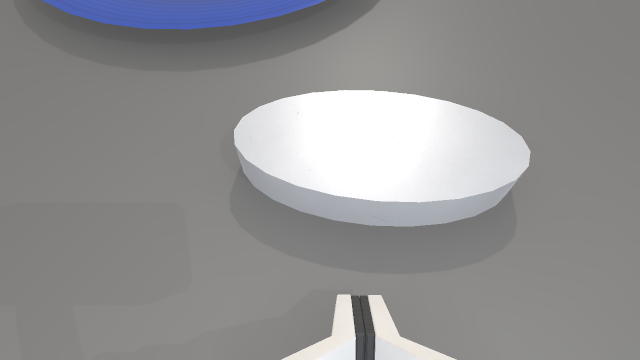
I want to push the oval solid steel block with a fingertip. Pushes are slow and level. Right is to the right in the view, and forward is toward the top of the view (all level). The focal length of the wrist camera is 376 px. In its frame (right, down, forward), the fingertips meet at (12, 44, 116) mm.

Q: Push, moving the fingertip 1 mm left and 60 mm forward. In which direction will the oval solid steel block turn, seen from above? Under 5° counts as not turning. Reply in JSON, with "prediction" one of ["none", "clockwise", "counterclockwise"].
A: {"prediction": "clockwise"}

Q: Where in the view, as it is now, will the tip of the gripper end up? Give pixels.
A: (346, 165)

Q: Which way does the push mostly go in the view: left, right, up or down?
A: up

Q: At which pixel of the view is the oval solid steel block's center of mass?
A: (375, 155)
